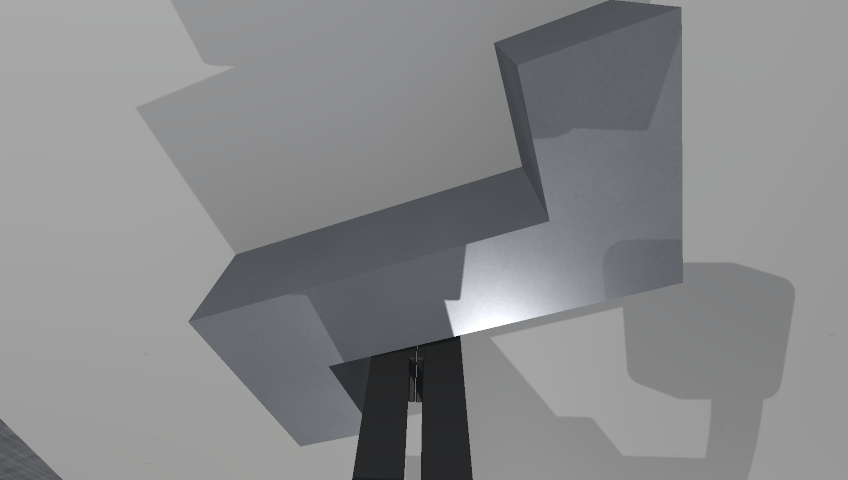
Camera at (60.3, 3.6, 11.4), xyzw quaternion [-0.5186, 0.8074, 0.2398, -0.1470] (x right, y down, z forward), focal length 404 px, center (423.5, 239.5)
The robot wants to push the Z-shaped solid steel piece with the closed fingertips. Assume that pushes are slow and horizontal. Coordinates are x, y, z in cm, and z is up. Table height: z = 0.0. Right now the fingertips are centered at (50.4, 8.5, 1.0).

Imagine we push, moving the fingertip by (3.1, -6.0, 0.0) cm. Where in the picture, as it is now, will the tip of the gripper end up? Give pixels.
(557, 211)

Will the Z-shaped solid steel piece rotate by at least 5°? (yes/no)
yes
